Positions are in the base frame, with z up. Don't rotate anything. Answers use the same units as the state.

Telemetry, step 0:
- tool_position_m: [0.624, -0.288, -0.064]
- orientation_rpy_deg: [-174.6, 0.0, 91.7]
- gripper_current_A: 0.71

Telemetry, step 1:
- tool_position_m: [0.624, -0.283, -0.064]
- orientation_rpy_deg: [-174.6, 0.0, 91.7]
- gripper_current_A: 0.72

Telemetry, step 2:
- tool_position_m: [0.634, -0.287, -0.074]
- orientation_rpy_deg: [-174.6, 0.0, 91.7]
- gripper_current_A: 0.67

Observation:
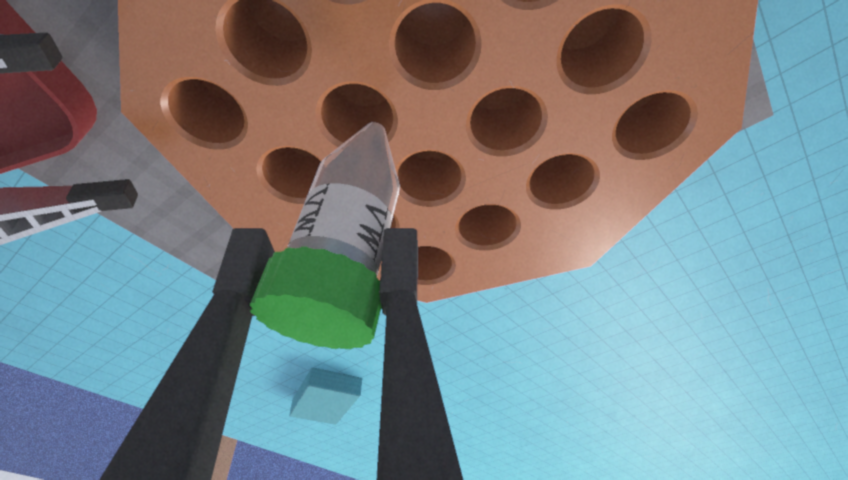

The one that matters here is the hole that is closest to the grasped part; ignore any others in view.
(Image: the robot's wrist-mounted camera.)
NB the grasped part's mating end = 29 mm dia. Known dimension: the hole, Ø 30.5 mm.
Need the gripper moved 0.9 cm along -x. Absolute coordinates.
[0.625, -0.287, -0.074]

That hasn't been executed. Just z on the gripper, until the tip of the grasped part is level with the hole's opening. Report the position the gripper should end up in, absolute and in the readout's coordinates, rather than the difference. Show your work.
Now at [0.634, -0.287, -0.074]
Move by [0.000, 0.000, -0.019]
x: 0.634 + 0.000 = 0.634
y: -0.287 + 0.000 = -0.287
z: -0.074 - 0.019 = -0.093
Answer: [0.634, -0.287, -0.093]

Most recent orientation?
[-174.6, 0.0, 91.7]

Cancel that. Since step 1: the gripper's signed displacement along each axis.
[0.010, -0.004, -0.010]
